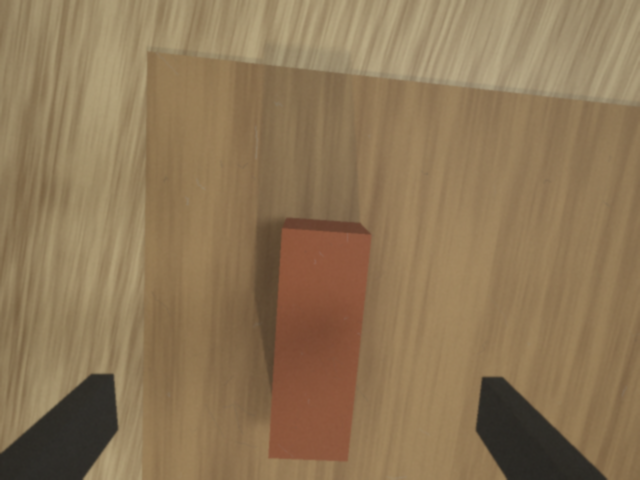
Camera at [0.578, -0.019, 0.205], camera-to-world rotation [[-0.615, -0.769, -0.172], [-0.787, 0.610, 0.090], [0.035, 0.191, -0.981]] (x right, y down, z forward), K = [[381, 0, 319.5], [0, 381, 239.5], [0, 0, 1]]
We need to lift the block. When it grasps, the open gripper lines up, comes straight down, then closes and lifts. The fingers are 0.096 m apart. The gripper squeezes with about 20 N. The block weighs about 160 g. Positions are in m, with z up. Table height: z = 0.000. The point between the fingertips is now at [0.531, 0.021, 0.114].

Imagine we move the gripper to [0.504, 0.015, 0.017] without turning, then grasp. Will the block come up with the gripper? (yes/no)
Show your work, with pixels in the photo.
Open fingertips: [252, 318] and [435, 321]
Their height above the table: 0.017 m
Way in: clear.
The fingers overlap it by 0.020 m from their tips.
Width at the pads: 0.040 m
Once gripped, the pads press on it head-on.
Weight: about 160 g
Center of mass: [316, 335], 0.009 m horizontally from the middle of where it's gripped
The pads can hold that.
Answer: yes

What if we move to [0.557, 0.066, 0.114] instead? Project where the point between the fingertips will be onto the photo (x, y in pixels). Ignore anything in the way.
[105, 432]

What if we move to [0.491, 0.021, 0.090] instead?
[373, 441]

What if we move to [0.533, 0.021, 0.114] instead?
[296, 398]
